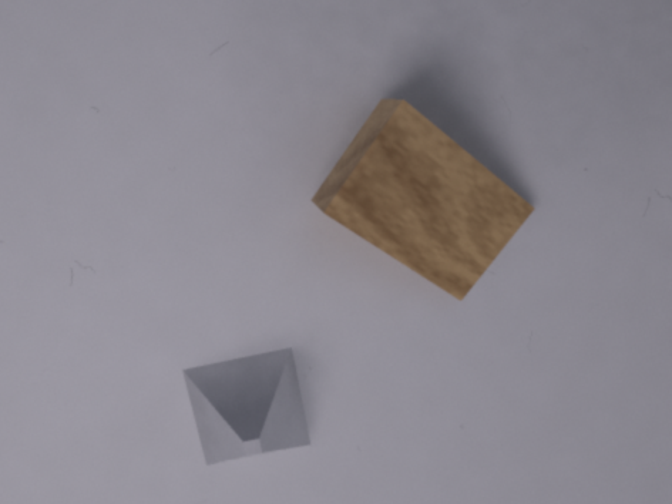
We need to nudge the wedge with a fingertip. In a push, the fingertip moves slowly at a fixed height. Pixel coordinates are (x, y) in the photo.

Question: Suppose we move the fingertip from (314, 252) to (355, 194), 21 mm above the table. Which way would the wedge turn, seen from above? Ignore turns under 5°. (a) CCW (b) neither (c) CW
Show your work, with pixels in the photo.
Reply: In the photo, it goes mostly up.
The center of mass is at (408, 192). Projected to the push's height, it's at (414, 195).
The push's line passes left of the center of mass.
Pushing up, left of the center of mass, turns it clockwise.
Answer: c
